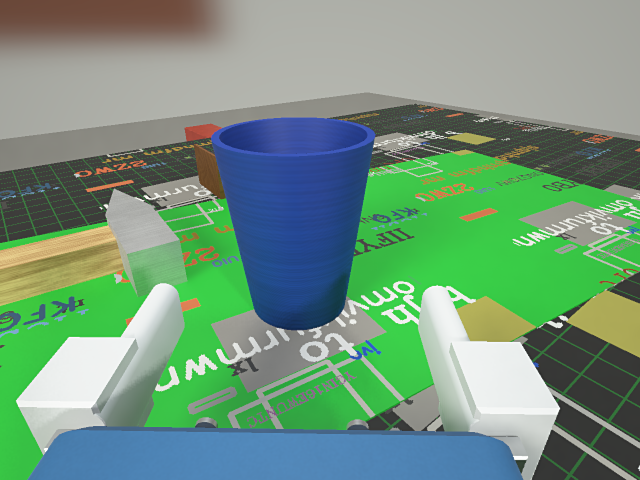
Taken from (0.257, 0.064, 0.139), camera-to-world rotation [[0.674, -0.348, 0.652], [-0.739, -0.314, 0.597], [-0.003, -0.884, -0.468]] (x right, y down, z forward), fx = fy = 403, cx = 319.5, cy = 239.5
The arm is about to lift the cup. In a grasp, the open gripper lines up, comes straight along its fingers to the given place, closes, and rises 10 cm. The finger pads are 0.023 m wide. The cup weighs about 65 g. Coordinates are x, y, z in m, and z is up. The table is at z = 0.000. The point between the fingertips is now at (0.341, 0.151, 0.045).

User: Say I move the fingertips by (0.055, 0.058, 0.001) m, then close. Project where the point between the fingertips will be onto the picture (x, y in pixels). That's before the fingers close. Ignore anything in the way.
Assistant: (296, 218)

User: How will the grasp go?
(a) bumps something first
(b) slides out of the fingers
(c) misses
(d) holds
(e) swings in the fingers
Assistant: d
